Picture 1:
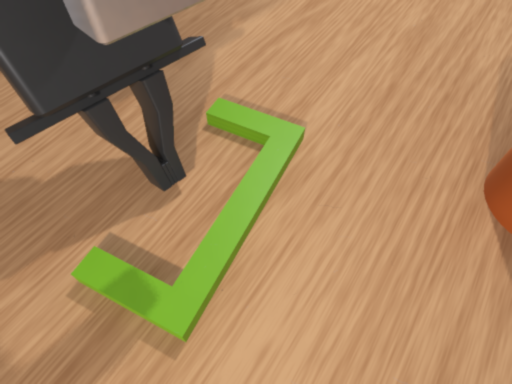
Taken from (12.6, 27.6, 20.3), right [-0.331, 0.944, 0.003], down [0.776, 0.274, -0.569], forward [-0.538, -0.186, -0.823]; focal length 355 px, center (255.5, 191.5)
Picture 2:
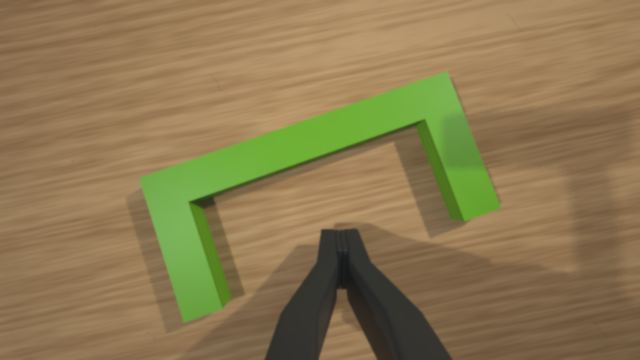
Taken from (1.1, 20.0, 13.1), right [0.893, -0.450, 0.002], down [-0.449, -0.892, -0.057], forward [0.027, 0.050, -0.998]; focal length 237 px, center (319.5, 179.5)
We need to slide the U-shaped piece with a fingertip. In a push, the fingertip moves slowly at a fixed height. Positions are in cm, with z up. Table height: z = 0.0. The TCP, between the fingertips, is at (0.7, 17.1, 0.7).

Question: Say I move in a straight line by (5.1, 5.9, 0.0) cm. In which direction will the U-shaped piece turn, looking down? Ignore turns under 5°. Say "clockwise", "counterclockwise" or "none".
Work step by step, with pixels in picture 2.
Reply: The push goes from (338, 247) to (374, 104).
In picture 2, it goes mostly up.
The center of mass is at (311, 170).
The push's line passes right of the center of mass.
Pushing up, right of the center of mass, turns it counterclockwise.
Answer: counterclockwise

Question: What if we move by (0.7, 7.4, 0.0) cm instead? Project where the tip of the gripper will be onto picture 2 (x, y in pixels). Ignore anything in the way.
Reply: (287, 117)

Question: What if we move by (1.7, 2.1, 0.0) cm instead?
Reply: (350, 196)
